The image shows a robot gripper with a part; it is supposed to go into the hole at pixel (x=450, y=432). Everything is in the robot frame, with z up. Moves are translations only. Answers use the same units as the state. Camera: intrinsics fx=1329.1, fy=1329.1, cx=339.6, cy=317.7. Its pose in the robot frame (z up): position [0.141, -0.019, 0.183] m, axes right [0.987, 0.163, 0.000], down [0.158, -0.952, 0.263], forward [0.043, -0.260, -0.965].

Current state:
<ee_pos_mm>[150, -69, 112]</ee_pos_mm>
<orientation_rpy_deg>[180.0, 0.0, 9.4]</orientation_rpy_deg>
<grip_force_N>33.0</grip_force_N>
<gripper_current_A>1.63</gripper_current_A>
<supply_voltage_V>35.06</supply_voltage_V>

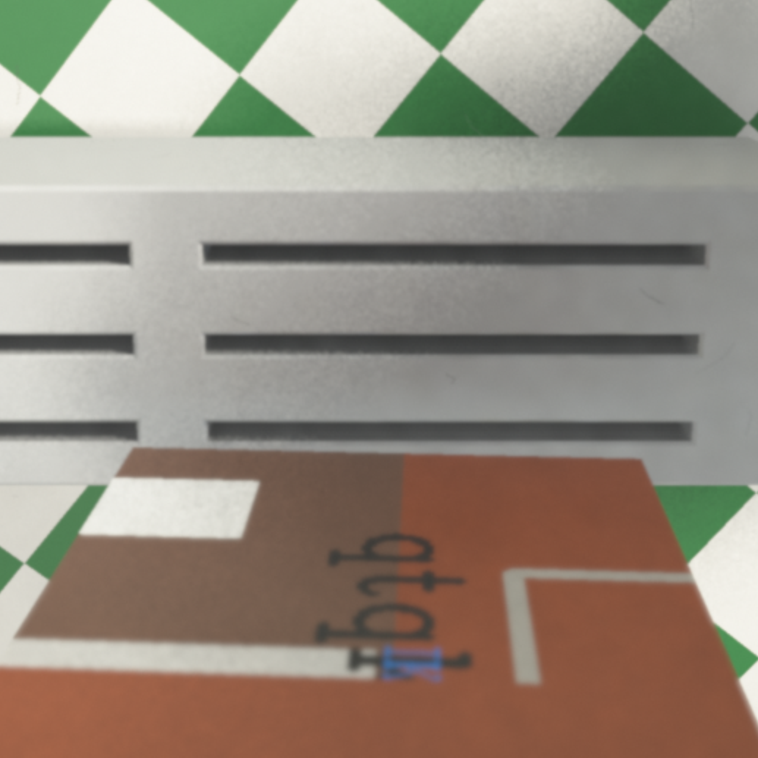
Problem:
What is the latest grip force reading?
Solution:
33.0 N
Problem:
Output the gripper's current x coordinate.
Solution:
150 mm
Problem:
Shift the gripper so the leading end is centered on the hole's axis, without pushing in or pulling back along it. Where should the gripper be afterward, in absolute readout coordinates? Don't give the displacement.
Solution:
[158, -69, 112]
